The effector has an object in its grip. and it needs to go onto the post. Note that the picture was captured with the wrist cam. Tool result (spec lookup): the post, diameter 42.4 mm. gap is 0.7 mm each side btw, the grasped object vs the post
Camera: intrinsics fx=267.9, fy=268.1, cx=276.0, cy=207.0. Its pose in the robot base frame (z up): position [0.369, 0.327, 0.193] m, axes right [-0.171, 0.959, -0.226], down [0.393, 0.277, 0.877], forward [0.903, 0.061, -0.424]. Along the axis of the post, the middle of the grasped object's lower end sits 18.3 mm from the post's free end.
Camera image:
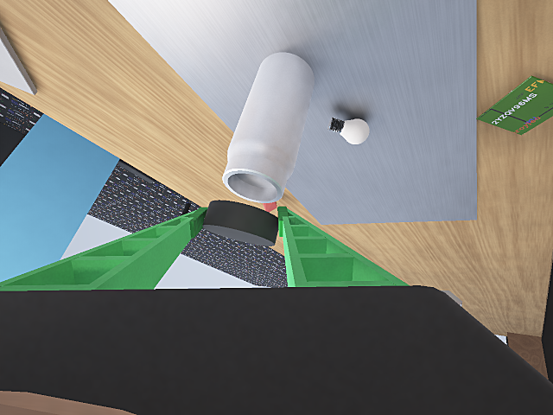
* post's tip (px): x=252, y=188
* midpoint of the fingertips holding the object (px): x=243, y=213
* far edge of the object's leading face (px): x=242, y=220
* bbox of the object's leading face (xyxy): [209, 199, 280, 224]
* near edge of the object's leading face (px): x=248, y=204
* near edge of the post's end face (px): x=257, y=173
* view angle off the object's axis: 77°
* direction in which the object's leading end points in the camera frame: [0.23, -0.94, 0.27]
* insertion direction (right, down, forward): [0.23, -0.88, 0.42]
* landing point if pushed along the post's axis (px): x=252, y=189
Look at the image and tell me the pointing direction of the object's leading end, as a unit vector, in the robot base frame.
[-0.16, -0.02, -0.99]
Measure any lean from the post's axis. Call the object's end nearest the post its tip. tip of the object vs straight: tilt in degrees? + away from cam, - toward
-9°
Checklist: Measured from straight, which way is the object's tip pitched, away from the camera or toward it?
The tip is pitched 9° toward the camera.
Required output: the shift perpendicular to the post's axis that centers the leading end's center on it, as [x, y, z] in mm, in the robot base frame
[-1.6, -0.2, 0.0]
